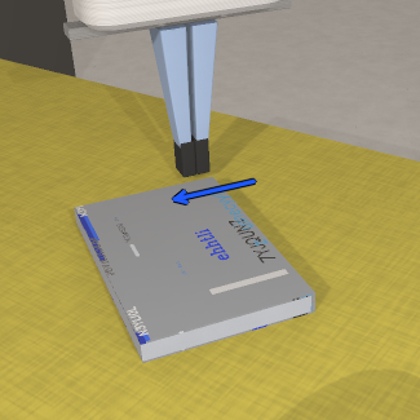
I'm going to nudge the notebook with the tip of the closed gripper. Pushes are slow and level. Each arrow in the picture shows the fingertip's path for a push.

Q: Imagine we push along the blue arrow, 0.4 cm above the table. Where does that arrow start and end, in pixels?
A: From (253, 181) to (175, 199)

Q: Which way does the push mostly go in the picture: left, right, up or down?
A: left

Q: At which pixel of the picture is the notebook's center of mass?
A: (183, 254)

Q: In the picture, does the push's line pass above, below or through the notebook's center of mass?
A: Above it

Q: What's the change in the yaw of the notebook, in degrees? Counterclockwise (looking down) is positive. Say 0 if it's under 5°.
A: 19
